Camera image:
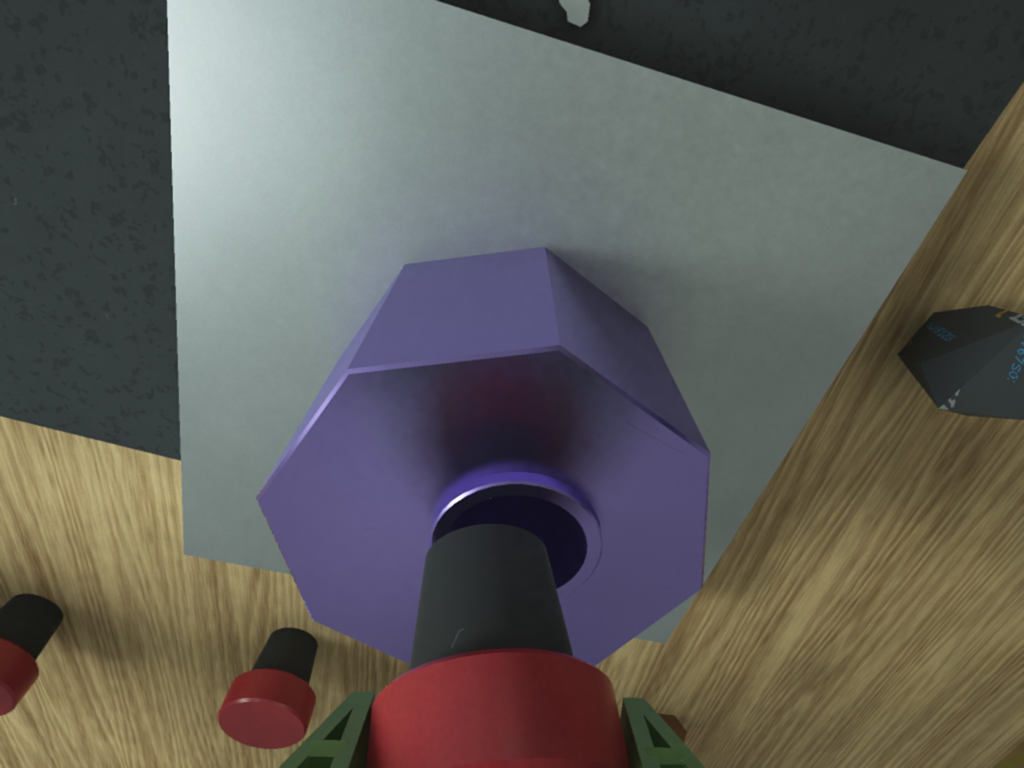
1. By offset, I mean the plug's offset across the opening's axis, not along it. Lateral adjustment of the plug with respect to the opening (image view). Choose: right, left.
Right

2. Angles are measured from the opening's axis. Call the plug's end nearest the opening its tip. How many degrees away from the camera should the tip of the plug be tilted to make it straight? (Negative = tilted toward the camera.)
10°

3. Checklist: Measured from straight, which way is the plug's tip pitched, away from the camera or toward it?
The tip is pitched 10° toward the camera.

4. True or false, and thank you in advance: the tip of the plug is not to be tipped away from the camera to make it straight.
False

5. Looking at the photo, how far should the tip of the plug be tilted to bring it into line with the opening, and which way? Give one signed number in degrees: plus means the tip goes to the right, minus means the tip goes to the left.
5°

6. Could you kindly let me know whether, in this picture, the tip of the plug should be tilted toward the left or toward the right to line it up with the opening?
The tip should be tilted toward the right.

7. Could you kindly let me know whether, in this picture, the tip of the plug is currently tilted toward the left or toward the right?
The tip is tilted toward the left.
